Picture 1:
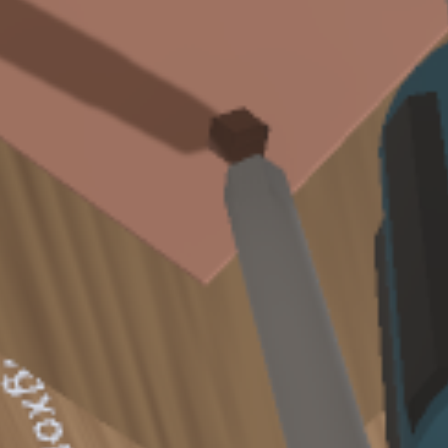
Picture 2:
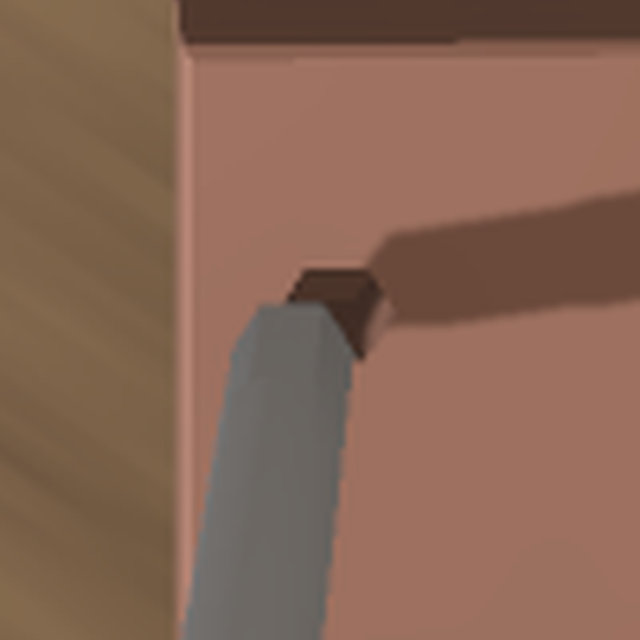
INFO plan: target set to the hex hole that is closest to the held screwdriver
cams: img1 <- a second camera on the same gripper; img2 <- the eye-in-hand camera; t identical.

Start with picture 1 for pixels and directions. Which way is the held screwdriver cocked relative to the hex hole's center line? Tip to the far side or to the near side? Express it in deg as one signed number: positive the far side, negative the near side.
-1
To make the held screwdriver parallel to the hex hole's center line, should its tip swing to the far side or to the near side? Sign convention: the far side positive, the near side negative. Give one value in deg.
+1
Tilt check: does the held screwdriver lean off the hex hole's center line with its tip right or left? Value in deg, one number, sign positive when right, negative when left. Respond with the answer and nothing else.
-9
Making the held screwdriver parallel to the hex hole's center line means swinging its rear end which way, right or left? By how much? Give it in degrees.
9° left
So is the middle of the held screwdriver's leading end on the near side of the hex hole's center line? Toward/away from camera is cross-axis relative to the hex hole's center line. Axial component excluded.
No
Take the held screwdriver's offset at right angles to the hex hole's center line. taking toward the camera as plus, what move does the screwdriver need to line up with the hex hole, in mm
+2.5 mm
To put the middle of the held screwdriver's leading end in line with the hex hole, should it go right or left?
Left
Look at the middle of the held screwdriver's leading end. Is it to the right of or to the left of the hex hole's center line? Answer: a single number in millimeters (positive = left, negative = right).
-2.0
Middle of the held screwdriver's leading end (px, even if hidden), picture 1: (253, 181)
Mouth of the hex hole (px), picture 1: (238, 137)
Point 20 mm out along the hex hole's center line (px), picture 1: (233, 220)
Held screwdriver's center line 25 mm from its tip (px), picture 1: (286, 297)
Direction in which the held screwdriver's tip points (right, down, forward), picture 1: [-0.17, -0.61, 0.78]
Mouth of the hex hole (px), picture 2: (335, 315)
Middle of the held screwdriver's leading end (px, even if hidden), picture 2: (294, 345)
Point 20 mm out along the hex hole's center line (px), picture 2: (362, 462)
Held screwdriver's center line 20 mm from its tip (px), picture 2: (268, 523)
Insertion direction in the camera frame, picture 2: [0.05, -0.33, 0.94]
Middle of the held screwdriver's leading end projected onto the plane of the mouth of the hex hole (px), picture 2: (287, 304)
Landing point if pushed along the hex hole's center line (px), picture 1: (254, 157)
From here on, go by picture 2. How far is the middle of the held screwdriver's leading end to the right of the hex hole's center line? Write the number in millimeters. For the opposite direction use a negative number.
-2.9
